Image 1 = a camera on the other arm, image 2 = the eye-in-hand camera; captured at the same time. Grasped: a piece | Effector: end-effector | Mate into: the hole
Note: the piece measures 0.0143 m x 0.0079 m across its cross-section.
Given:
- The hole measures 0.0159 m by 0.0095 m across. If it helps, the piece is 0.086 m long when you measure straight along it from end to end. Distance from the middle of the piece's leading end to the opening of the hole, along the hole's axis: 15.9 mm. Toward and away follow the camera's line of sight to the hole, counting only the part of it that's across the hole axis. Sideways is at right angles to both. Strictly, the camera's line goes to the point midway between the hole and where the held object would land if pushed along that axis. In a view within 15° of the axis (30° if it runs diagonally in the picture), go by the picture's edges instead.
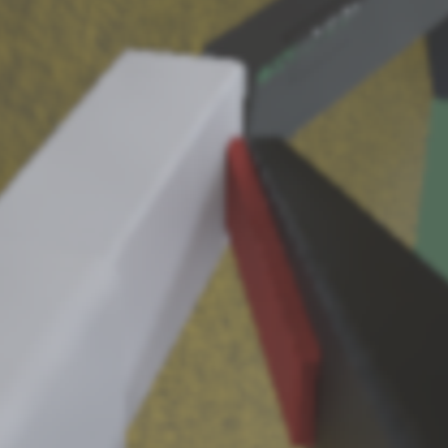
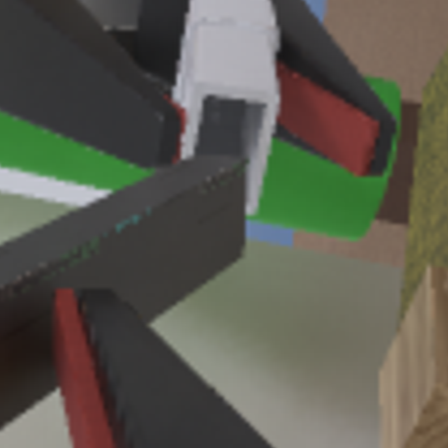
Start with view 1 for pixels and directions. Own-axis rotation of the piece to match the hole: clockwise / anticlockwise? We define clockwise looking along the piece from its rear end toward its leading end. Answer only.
Clockwise
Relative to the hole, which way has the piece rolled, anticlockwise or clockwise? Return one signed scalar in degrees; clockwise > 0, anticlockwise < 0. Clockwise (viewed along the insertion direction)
-9
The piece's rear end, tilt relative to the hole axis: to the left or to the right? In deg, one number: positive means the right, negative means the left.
14
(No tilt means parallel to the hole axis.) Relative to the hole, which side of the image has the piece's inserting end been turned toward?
Left
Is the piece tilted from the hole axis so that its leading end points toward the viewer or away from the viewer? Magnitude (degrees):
13° away
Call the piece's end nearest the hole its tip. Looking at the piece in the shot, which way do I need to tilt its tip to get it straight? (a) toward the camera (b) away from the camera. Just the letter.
a
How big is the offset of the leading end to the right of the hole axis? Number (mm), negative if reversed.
1.9
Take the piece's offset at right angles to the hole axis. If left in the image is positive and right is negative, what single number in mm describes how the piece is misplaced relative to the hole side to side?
-1.9 mm
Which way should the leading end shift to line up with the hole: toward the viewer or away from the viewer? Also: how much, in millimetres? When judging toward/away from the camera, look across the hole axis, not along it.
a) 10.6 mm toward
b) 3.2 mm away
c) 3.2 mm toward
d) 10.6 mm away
c
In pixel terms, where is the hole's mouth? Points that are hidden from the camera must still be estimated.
[181, 141]
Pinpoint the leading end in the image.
[219, 113]
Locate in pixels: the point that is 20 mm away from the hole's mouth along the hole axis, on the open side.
[229, 70]
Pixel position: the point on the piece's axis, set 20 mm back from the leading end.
[309, 49]
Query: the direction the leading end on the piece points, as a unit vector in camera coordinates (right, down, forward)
[-0.63, 0.47, -0.62]
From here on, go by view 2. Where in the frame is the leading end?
[221, 204]
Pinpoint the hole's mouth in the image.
[225, 149]
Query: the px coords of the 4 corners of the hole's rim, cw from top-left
[204, 94], [266, 103], [246, 203], [185, 193]
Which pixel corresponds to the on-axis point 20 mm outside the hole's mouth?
[226, 188]
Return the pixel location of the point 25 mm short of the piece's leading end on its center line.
[162, 238]
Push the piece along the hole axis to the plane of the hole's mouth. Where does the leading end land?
[220, 172]
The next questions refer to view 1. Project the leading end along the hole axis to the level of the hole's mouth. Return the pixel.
[181, 172]
